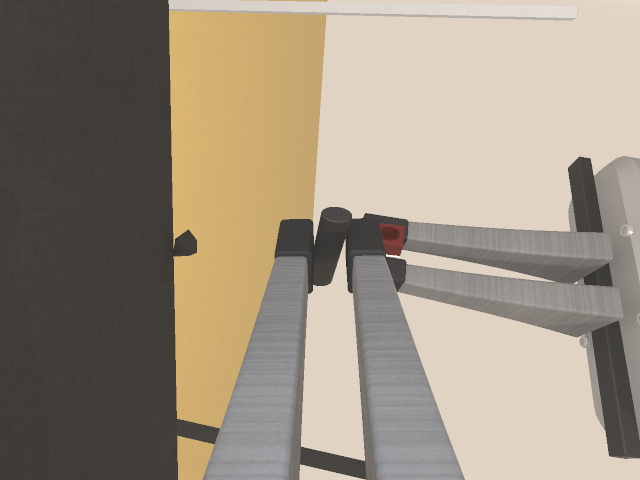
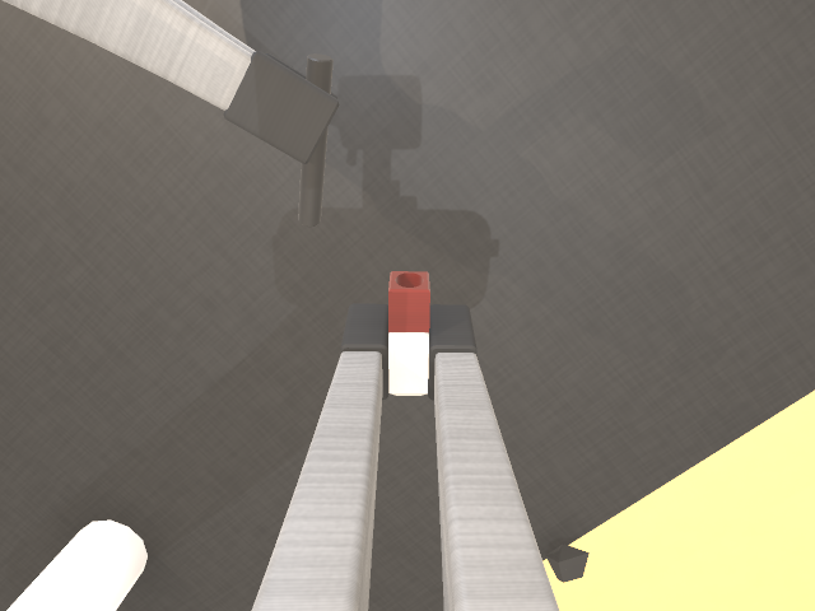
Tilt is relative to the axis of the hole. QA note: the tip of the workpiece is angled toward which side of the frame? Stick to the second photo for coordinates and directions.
Left

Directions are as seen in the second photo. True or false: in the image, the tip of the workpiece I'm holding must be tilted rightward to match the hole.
True

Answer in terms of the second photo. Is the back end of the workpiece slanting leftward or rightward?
It slants rightward.

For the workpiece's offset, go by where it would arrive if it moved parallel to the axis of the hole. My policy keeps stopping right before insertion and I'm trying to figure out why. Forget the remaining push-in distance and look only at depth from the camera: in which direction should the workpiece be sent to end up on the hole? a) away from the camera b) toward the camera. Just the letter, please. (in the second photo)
b

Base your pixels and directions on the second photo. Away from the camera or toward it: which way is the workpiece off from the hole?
away

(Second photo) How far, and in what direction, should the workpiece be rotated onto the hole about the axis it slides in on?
8 degrees clockwise

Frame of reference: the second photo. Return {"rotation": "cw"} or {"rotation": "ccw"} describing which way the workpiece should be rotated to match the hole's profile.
{"rotation": "cw"}

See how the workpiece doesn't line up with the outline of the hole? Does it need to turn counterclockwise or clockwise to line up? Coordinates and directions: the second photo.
clockwise

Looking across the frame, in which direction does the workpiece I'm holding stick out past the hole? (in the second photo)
To the left.

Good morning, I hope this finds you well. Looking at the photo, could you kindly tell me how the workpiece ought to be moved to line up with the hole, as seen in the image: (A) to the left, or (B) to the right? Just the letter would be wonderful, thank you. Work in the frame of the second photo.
B

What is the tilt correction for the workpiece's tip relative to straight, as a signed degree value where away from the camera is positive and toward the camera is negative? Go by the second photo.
-9°

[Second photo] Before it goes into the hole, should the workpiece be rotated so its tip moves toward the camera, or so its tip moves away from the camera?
It should be rotated so its tip moves toward the camera.

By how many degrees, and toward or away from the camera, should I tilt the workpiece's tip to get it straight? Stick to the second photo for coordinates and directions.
9 degrees, toward the camera.
